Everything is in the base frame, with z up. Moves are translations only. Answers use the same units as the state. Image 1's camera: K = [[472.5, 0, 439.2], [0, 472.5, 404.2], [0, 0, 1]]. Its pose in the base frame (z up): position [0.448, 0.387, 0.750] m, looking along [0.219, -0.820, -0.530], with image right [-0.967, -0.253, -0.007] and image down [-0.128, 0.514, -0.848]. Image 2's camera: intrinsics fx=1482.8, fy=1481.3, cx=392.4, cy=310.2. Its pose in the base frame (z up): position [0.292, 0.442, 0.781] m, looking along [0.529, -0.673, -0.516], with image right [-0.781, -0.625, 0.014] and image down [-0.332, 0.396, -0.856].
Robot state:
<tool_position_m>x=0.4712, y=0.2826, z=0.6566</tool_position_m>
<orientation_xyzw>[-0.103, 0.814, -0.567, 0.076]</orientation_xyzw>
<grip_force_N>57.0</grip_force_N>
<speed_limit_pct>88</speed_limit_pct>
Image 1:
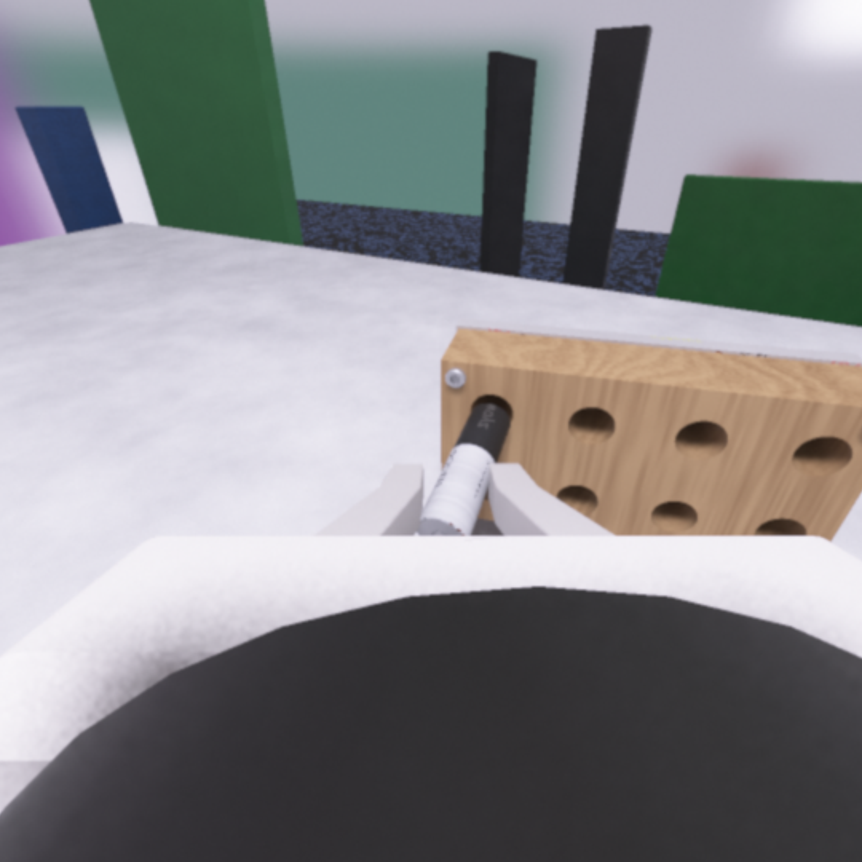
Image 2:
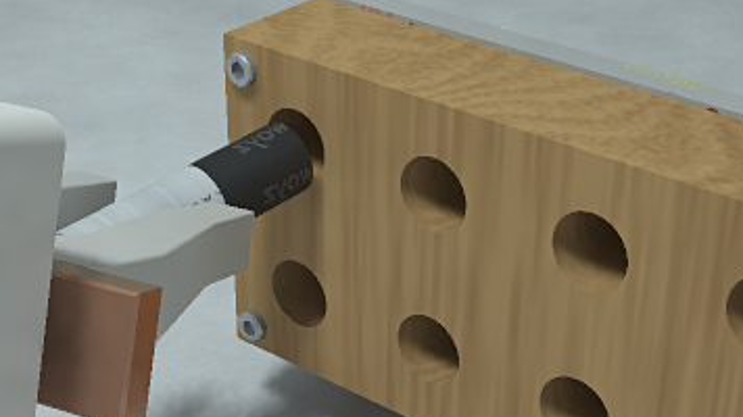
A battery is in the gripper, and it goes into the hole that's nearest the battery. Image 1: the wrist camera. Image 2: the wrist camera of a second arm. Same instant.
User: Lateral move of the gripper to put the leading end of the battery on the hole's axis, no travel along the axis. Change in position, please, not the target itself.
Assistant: x=0.0000, y=0.0000, z=0.0016
